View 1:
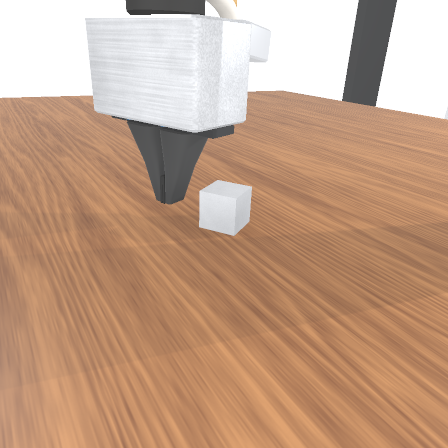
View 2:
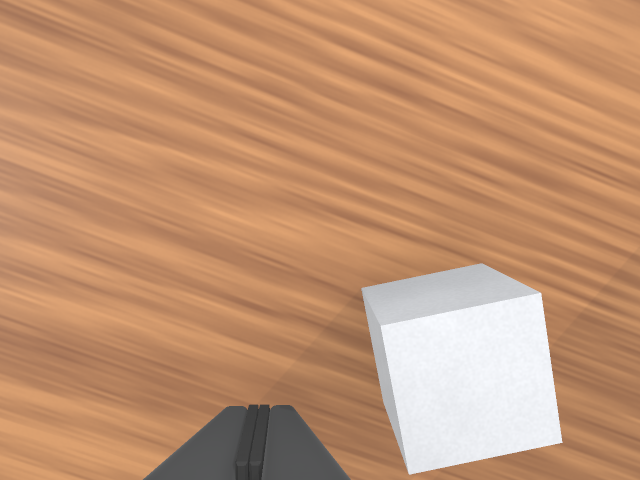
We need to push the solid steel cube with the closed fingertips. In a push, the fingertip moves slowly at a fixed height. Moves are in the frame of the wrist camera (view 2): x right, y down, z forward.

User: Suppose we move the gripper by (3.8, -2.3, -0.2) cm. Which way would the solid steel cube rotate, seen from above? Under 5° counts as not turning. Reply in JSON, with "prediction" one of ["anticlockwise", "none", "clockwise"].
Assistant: {"prediction": "clockwise"}
